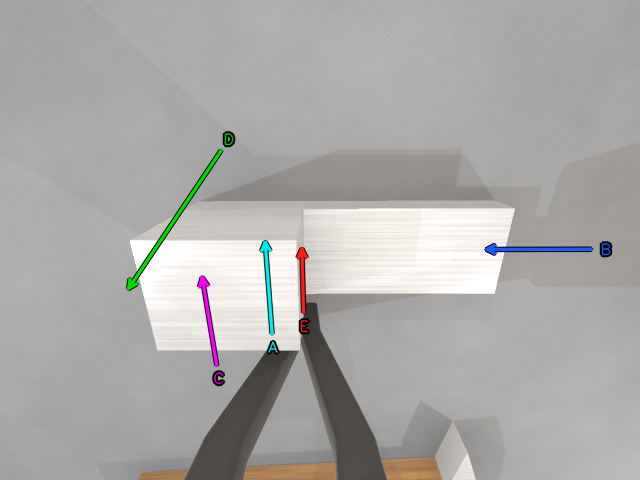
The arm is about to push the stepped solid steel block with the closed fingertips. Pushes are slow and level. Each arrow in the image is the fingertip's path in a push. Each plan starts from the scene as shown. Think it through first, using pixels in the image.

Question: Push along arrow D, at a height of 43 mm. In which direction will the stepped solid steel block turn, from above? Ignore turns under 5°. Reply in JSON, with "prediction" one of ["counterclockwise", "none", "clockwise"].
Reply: Center of mass: (300, 258)
Path: (220, 150) to (128, 288)
Looking along the push, its line passes 50 mm right of the center of mass.
Pushing on the right turns it counterclockwise.
Answer: {"prediction": "counterclockwise"}

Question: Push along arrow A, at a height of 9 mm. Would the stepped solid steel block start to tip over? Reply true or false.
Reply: Center of mass: (300, 258)
Path: (272, 333) to (265, 242)
The push is 9 mm up, and the edge of the base is 24 mm past the center of mass.
Tipping takes table friction over about 2.7, and most tables have less.
Answer: false
